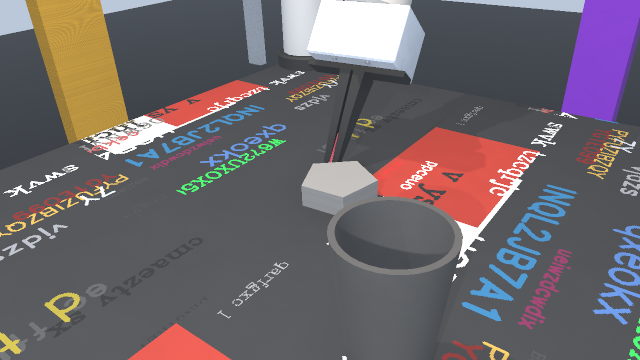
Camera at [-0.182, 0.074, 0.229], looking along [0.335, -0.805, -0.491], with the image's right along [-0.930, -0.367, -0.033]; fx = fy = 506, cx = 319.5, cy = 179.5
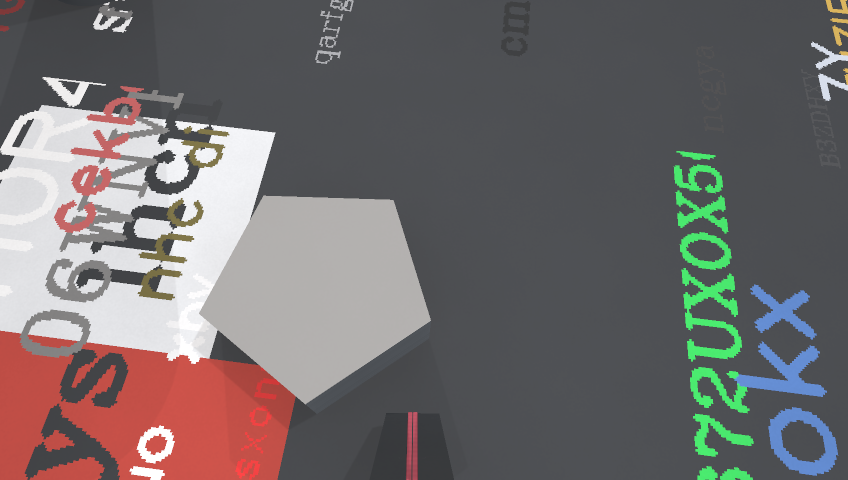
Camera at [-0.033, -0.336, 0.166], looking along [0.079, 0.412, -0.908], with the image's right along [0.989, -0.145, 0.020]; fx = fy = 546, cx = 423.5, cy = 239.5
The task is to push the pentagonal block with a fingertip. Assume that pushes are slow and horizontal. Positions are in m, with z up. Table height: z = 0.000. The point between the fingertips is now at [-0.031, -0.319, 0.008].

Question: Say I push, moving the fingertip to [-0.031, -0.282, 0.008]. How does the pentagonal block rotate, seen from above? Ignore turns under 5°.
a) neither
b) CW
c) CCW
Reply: c
